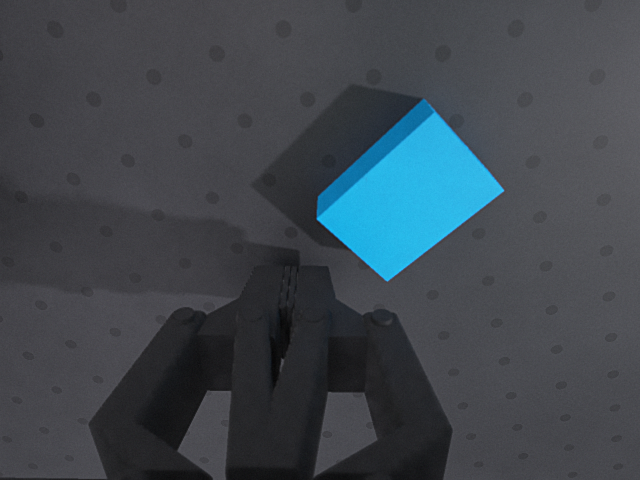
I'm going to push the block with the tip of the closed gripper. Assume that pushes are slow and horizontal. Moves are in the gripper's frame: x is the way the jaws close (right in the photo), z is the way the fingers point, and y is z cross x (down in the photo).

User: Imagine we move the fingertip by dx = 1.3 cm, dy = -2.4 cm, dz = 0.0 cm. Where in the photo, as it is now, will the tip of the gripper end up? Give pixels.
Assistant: (339, 212)

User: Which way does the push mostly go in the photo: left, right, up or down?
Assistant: up

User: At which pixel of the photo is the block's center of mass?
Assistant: (404, 193)

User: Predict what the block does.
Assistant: It slides, and turns clockwise by about 15° (seen from above).
